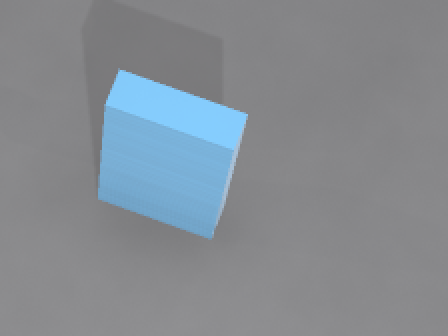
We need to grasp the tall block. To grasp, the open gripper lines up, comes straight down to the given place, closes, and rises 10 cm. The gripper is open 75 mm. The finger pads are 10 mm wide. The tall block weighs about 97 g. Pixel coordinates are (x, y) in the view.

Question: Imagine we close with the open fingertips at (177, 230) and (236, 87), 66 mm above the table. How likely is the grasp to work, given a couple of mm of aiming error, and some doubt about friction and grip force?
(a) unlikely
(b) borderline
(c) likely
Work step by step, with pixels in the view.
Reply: Way in: clear.
The fingers overlap it by 36 mm from their tips.
Width at the pads: 17 mm
Once gripped, the pads press on it head-on.
Weight: about 97 g
Center of mass: (168, 159), 18 mm horizontally from the middle of where it's gripped
The pads can hold that.
Answer: c
